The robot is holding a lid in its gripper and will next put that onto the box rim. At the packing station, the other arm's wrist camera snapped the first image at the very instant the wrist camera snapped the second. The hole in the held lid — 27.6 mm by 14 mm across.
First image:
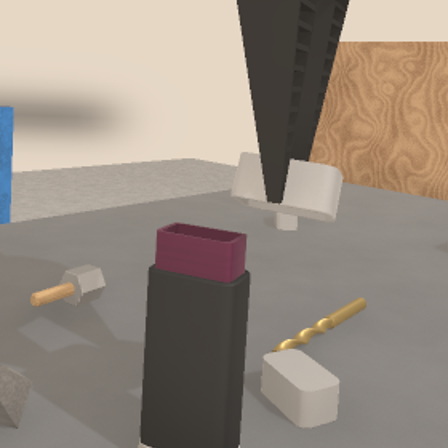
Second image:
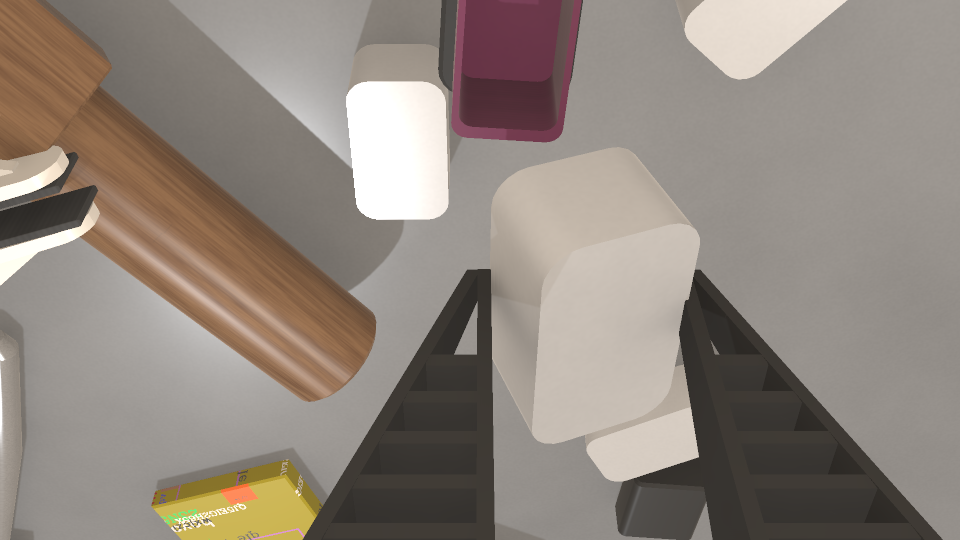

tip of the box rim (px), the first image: [201, 232]
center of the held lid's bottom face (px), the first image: [282, 209]
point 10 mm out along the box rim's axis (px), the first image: [203, 201]
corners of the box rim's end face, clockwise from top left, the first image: [154, 230], [175, 222], [249, 234], [231, 244]
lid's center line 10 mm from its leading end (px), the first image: [289, 178]
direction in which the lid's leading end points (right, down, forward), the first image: [-0.22, 0.94, -0.26]
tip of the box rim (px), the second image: [516, 40]
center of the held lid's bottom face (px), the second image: [559, 261]
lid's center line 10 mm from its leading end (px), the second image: [595, 316]
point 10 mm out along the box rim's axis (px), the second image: [518, 86]
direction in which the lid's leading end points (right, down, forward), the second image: [-0.36, -0.64, 0.67]
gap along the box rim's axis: 9.6 mm
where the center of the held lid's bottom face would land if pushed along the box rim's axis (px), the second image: [555, 212]
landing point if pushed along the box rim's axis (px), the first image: [280, 239]

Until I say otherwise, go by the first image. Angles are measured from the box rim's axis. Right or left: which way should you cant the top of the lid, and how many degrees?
Left, 9.4 degrees

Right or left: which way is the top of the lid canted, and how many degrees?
Right, 9.4 degrees

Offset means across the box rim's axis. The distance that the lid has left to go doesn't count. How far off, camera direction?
2.6 mm too close to the camera.

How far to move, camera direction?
2.6 mm away from the camera.

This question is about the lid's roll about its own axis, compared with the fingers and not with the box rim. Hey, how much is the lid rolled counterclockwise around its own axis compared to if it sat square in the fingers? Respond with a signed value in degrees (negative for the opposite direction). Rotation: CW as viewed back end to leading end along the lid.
-0.6

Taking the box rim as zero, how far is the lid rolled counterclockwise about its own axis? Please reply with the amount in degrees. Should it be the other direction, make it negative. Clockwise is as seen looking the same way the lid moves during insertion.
4.0

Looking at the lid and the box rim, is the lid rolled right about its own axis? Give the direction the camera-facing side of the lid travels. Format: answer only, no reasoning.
yes

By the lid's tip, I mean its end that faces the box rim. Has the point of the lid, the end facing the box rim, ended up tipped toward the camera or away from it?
Toward the camera

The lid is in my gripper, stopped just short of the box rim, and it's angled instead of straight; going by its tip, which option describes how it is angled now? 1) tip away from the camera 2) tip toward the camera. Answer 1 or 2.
2
